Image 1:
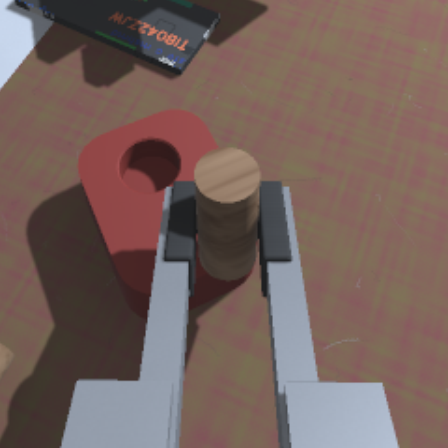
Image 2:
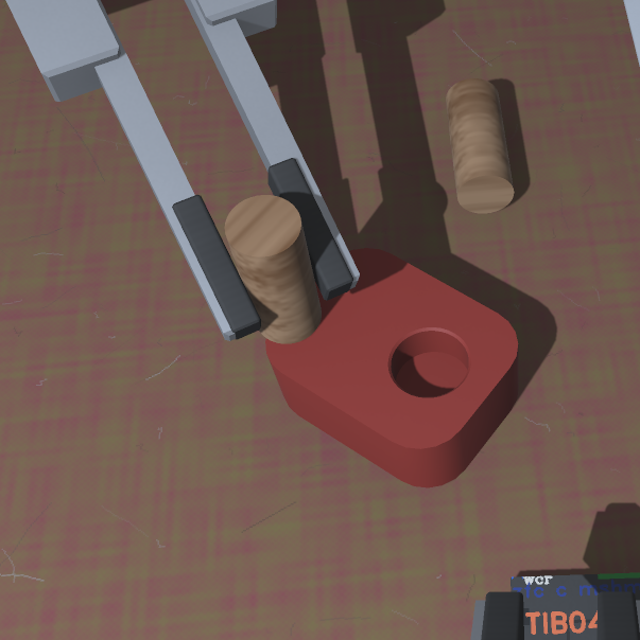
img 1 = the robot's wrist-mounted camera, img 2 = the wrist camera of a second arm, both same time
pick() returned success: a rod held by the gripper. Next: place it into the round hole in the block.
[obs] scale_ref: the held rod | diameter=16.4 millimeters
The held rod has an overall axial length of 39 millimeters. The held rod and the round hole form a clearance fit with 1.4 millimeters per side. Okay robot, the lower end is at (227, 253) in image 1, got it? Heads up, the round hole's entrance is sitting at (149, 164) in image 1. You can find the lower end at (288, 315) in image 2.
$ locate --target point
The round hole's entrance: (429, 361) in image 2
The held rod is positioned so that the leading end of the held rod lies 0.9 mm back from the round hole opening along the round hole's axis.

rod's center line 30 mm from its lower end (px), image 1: (227, 194)
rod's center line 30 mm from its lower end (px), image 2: (269, 247)
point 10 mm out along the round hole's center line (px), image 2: (426, 339)
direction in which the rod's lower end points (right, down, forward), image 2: [-0.06, 0.45, 0.89]
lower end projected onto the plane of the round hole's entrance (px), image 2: (289, 317)
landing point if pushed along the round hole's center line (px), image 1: (227, 254)
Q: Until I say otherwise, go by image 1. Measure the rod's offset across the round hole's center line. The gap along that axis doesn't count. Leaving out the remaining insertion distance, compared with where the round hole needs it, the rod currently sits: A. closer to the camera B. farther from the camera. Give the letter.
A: A
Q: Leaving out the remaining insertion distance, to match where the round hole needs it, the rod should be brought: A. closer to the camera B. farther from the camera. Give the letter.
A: B
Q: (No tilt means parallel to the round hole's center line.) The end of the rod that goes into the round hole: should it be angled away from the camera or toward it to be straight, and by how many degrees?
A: Away from the camera, 5°
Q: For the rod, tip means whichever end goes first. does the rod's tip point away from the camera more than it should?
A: no
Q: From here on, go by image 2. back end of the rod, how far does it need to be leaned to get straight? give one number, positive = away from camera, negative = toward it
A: +5°
